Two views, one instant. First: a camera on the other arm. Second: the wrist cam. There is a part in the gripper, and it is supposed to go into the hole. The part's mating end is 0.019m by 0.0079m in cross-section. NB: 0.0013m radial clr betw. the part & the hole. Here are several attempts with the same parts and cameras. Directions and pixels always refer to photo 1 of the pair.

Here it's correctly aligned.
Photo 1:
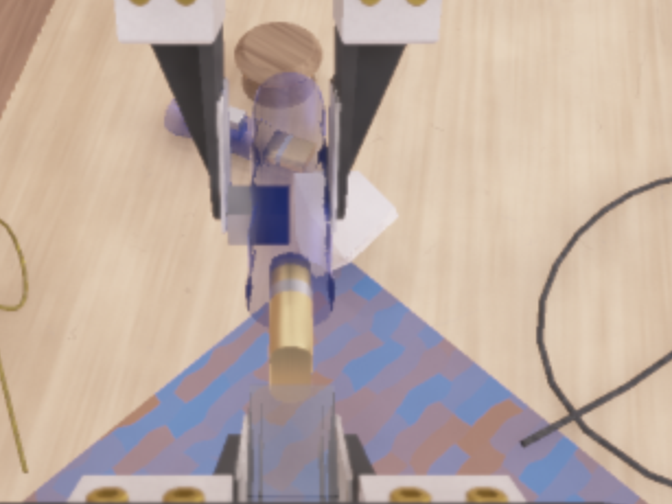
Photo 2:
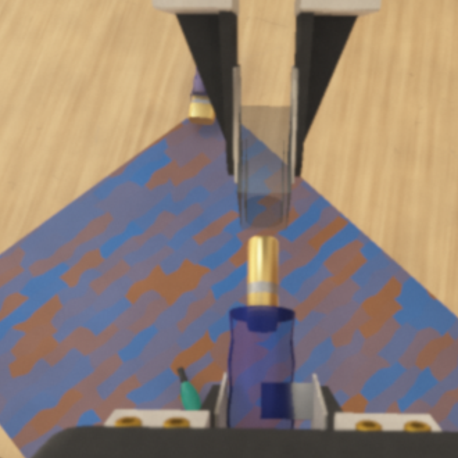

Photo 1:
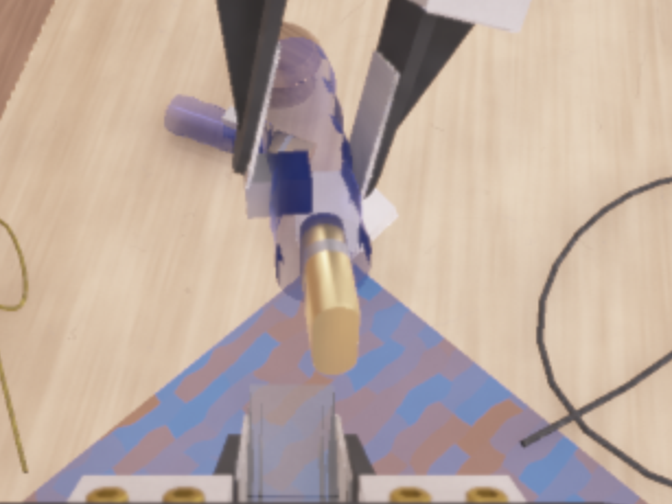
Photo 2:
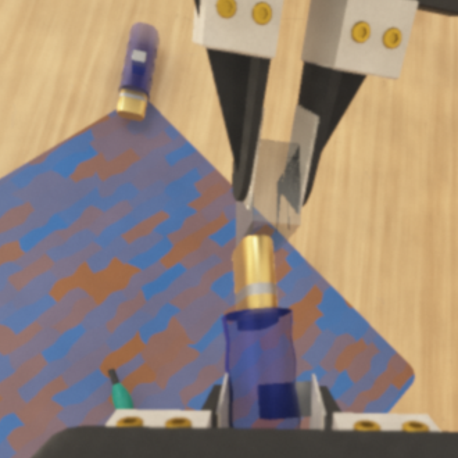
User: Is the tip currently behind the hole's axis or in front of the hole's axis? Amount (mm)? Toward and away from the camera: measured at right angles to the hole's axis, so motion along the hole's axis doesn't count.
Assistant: in front, 13.2 mm
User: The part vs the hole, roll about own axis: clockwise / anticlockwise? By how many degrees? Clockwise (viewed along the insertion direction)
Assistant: clockwise, 1.7°
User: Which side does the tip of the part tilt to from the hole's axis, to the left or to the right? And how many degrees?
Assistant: right, 4.8°
